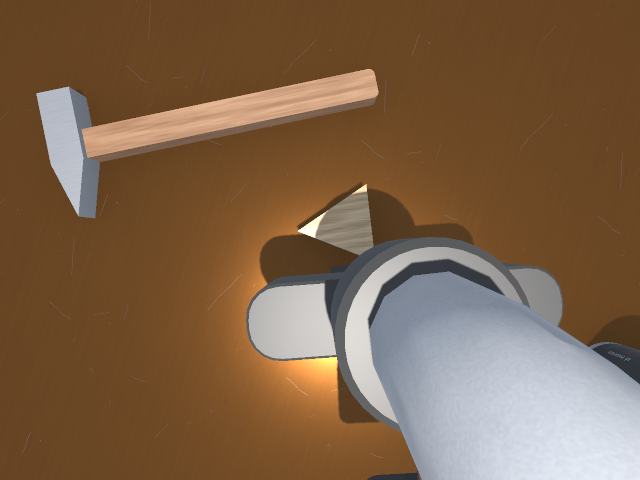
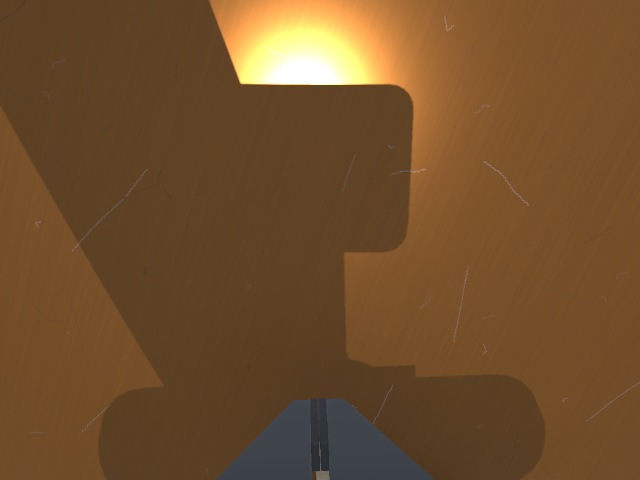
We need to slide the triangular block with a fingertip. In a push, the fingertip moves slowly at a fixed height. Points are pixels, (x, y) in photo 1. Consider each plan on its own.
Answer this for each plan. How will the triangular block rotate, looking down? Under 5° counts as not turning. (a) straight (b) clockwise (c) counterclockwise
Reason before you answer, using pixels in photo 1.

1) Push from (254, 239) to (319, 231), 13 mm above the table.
Center of mass: (345, 226)
Looking along the push, its line passes 2 mm right of the center of mass.
That leaves almost no lever to turn it.
Answer: a

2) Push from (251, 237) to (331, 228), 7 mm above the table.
Center of mass: (345, 226)
The line of the push goes through the center of mass.
That leaves almost no lever to turn it.
Answer: a

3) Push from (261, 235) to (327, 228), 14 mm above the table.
Center of mass: (345, 226)
The line of the push goes through the center of mass.
That leaves almost no lever to turn it.
Answer: a
